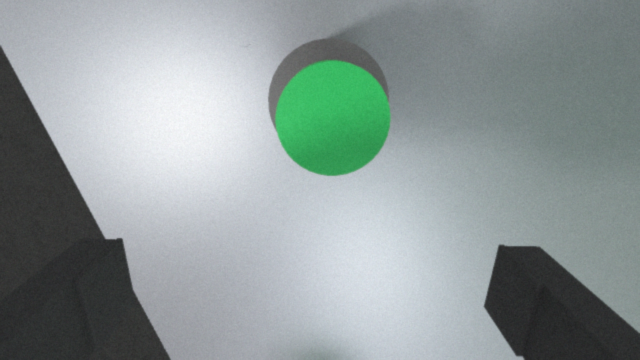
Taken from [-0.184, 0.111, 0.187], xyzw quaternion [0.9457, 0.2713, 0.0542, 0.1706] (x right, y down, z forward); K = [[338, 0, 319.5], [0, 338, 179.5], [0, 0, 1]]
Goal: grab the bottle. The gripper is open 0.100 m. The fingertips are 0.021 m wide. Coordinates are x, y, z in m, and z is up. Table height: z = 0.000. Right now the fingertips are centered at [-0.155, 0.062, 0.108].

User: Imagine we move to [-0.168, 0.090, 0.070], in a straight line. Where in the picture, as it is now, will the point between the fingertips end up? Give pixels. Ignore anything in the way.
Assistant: [322, 134]

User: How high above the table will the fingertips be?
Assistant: 0.070 m

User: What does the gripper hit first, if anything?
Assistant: Nothing

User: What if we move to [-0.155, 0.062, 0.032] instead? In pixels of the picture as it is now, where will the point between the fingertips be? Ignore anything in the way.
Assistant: [313, 178]

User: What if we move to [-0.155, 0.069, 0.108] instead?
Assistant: [325, 255]

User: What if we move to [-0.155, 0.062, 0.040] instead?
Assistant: [313, 184]
